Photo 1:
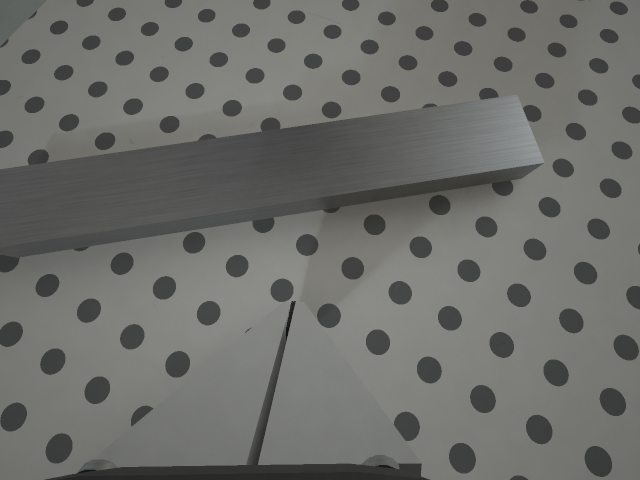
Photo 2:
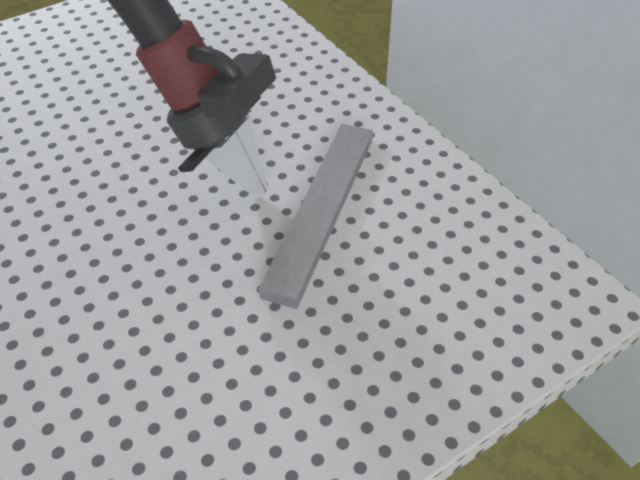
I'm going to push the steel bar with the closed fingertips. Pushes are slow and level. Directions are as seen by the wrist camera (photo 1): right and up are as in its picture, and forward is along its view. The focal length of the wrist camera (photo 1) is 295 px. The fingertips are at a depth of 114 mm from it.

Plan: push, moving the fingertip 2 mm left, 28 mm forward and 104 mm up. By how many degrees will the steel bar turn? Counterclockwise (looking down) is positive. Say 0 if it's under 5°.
29
